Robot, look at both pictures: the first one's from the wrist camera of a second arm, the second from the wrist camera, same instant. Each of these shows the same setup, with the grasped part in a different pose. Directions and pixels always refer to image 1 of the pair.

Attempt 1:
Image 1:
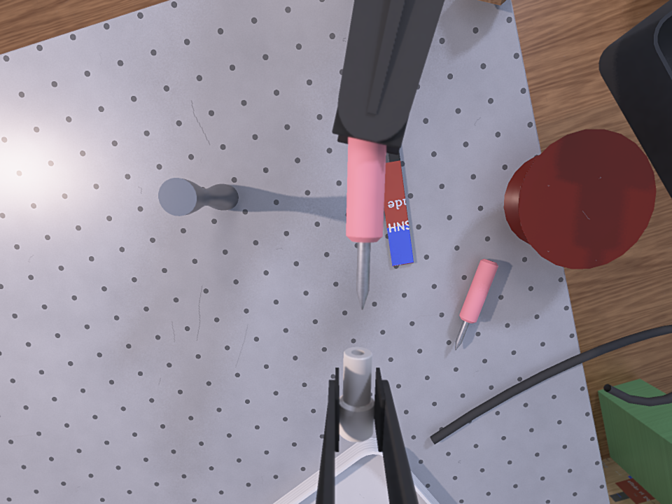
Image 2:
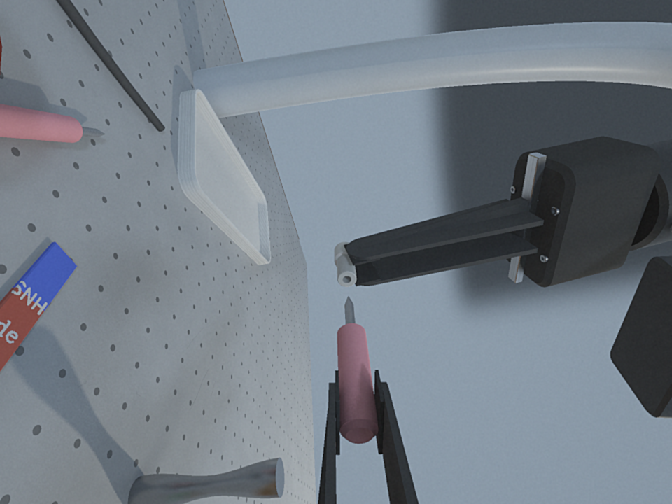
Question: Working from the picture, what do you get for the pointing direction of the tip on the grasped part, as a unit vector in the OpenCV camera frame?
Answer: [-0.02, 0.99, 0.14]

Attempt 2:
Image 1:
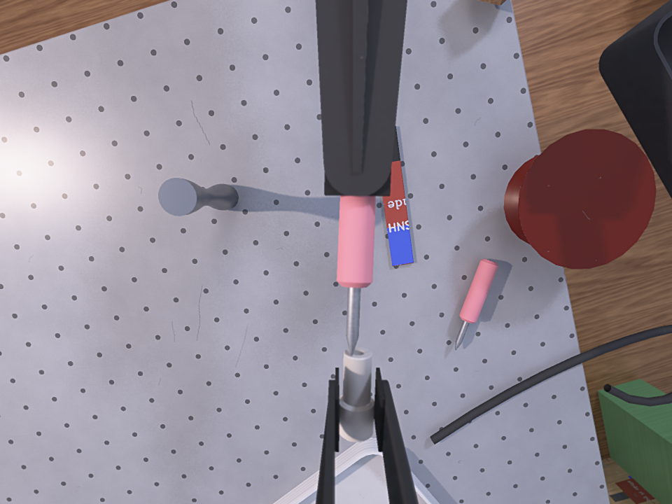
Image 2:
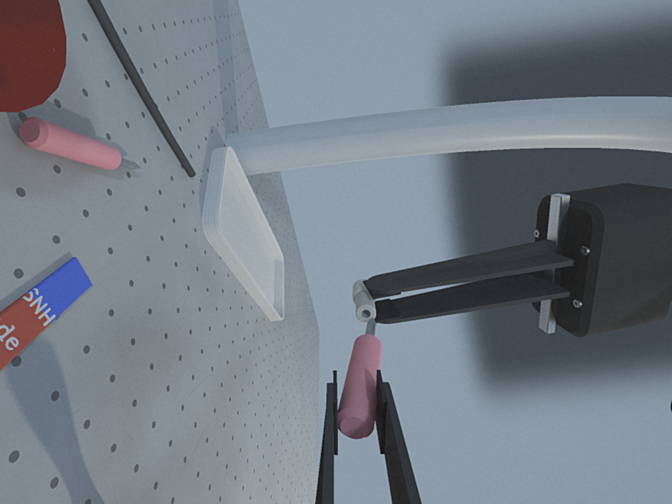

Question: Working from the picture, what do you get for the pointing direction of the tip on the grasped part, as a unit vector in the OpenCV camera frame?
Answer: [-0.04, 1.00, -0.01]
